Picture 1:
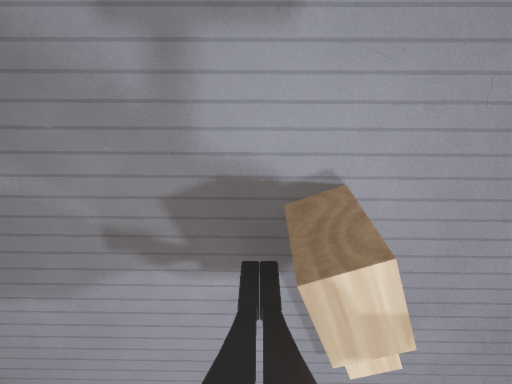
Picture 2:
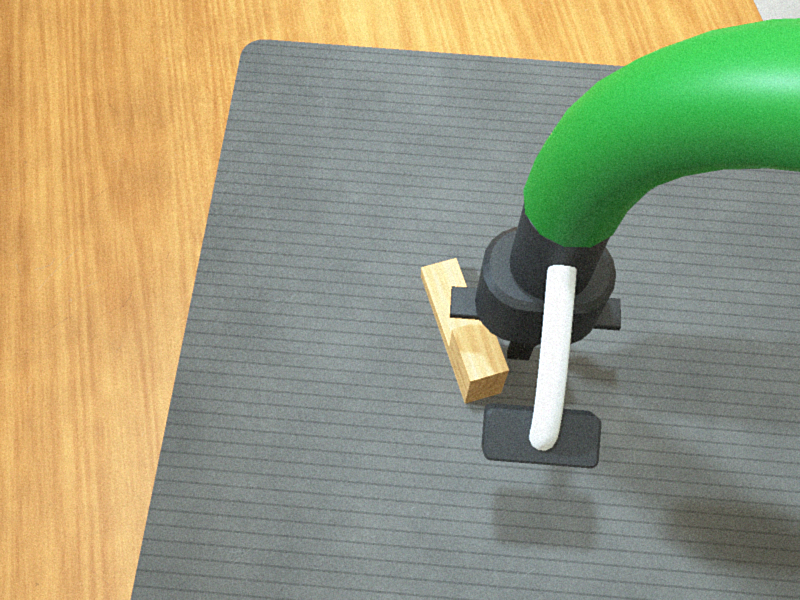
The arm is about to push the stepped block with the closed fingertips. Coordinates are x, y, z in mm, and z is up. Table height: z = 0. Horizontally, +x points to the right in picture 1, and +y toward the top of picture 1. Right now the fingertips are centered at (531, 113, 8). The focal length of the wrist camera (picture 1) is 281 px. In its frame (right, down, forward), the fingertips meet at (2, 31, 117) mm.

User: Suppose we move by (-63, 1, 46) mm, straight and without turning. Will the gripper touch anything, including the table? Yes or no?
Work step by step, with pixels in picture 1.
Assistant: Path of the gripper's tip: (259, 266) to (27, 377)
Height above the table: 8 mm to 54 mm
Nothing is in the way.
Answer: No
